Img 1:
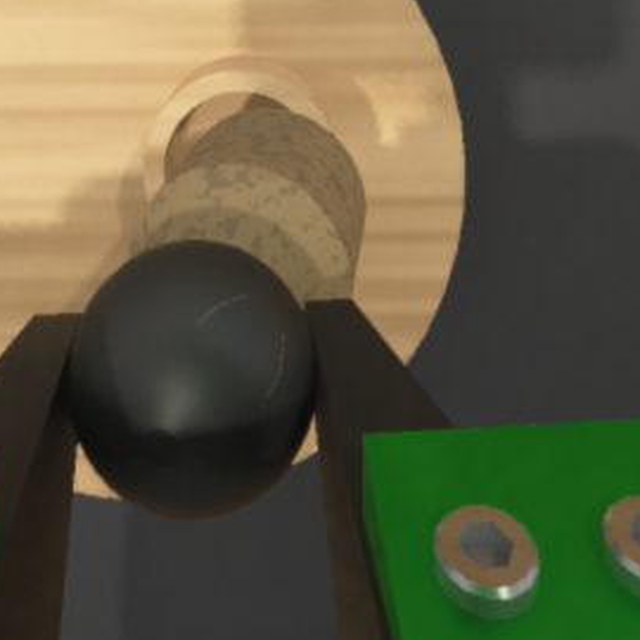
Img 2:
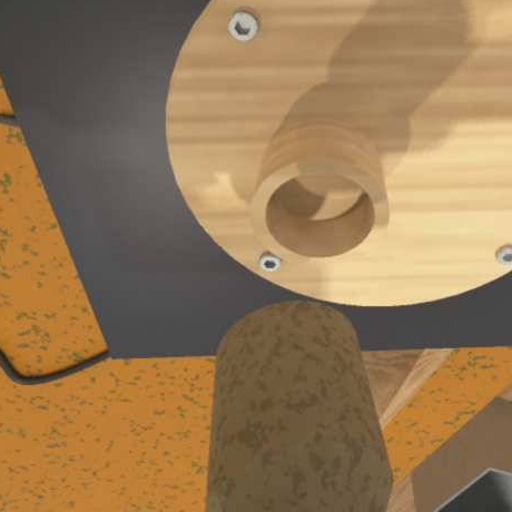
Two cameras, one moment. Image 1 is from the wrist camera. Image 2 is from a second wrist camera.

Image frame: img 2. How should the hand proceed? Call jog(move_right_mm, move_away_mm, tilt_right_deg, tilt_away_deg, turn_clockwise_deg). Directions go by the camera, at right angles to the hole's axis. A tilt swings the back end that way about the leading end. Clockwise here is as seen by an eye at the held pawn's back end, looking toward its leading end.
jog(4.5, -3.8, -9, 5, 0)
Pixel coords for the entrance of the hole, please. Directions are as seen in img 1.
(240, 169)
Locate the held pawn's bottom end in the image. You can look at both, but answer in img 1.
(272, 199)
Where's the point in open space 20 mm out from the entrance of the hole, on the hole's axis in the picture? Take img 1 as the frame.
(234, 210)
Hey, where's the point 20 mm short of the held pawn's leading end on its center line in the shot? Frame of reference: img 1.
(238, 274)
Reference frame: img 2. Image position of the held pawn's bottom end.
(288, 351)
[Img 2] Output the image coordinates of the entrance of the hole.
(320, 217)
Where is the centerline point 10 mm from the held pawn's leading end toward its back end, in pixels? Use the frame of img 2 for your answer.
(294, 414)
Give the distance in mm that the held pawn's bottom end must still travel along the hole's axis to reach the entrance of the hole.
27.5 mm
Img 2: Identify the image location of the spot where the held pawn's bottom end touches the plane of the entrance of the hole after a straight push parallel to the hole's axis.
(297, 230)
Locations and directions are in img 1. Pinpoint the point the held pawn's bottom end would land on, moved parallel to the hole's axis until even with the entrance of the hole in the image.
(273, 145)
